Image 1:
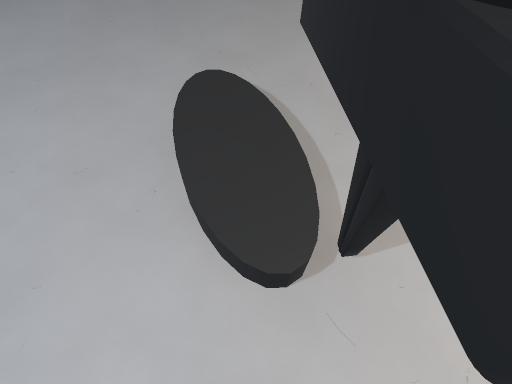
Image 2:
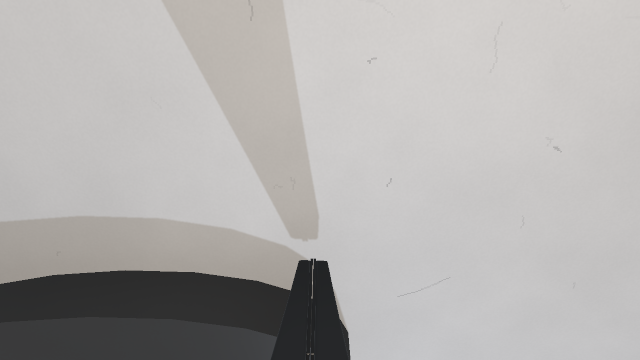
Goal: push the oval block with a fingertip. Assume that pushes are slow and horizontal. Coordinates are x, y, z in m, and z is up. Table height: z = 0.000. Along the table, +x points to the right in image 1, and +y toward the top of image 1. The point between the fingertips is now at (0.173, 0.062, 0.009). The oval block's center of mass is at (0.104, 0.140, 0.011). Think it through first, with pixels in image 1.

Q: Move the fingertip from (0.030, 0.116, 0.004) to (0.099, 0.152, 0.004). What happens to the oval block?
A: Center of mass: (237, 154)
Path: (134, 182) to (232, 148)
Looking along the push, its line passes 0.013 m left of the center of mass.
Pushing on the left turns it clockwise.
Answer: It slides, and turns clockwise by about 20° (seen from above).
